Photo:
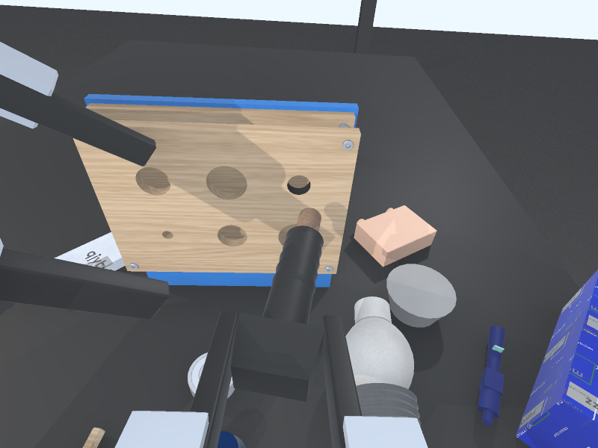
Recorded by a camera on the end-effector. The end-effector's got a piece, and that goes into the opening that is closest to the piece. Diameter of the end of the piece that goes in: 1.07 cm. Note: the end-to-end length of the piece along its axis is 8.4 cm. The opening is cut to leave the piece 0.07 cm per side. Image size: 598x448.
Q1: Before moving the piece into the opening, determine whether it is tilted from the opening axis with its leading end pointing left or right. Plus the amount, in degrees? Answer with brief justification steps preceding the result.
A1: Leading end at (310, 216)
50 mm back along its center line: (290, 296)
If it were straight, that would be at (316, 302)
The difference has a component of 25.5 px left
At about 2.71 px/mm, that's 25.5 / 2.71 = 9.4 mm
Its rear end leans asin(9.4 / 50) = 11° that way, so its leading end points right
So: right, 11°
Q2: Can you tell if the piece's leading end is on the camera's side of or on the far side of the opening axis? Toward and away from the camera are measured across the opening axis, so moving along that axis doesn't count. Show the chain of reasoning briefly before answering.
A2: Leading end at (310, 216), opening at (298, 185)
Gap along the axis ≈ 21.3 mm
Pushed straight in, it lands at (308, 190)
Its miss has a component of 5.5 px away from the camera
Scale that way ≈ 1.58 px/mm
Offset = 5.5 / 1.58 = 3.5 mm
So: far side
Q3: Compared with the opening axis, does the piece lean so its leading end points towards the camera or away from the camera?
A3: away
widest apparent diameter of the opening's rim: 23 px
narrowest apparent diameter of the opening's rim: 19 px
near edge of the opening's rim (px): (298, 175)
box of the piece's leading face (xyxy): [300, 207, 320, 224]
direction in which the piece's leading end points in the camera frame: [0.17, -0.61, 0.77]
